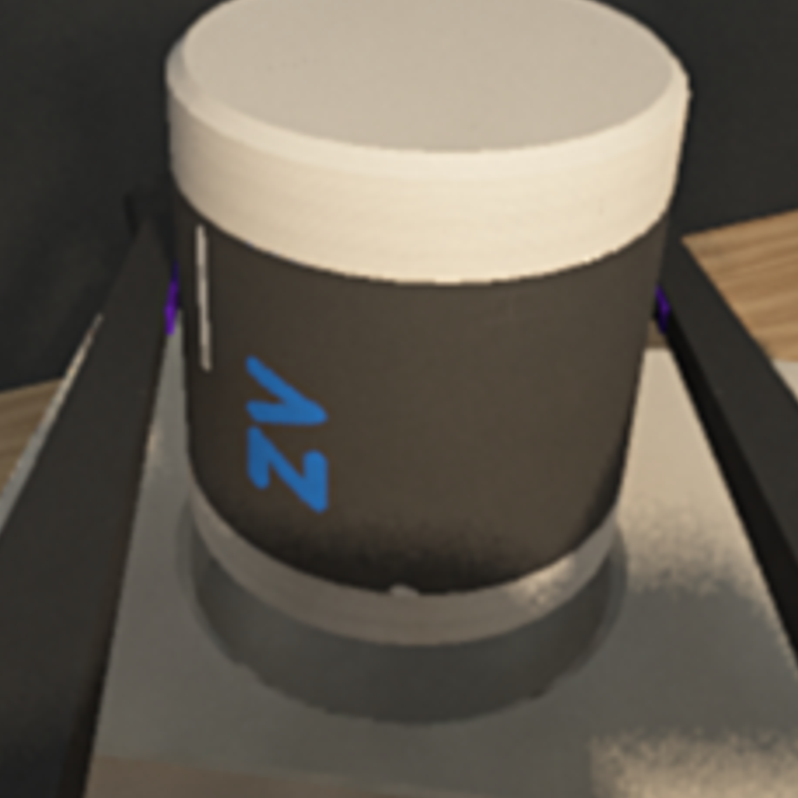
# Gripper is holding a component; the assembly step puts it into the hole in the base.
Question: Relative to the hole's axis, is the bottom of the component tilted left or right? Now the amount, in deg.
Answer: Left, 0.4°
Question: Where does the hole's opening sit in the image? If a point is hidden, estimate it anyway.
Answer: (399, 531)
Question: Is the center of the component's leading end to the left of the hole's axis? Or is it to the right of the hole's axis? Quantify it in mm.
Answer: 0 mm
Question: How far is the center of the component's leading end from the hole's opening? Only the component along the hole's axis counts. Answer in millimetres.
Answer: 9 mm
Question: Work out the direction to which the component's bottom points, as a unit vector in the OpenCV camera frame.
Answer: [-0.01, 0.89, 0.46]
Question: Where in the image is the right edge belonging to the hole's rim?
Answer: (611, 546)
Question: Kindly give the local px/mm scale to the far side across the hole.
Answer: 4.8
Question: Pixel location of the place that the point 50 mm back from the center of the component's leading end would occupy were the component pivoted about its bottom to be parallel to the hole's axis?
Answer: (414, 186)
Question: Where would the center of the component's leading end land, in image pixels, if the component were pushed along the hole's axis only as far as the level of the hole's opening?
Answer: (398, 531)
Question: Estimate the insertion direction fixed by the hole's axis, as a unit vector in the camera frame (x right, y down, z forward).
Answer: [0.00, 0.89, 0.46]
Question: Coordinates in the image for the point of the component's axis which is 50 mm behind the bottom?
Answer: (417, 186)
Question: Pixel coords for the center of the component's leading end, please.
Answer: (401, 483)
